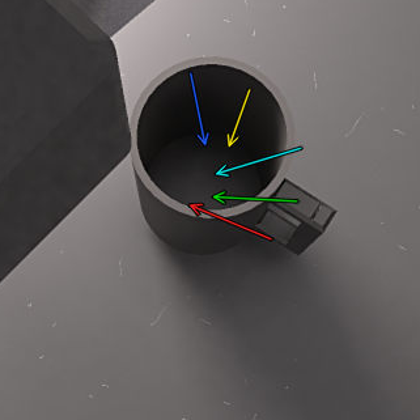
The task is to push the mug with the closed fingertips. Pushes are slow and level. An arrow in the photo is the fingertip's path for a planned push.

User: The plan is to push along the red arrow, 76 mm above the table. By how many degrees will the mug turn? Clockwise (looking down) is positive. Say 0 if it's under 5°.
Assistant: 32
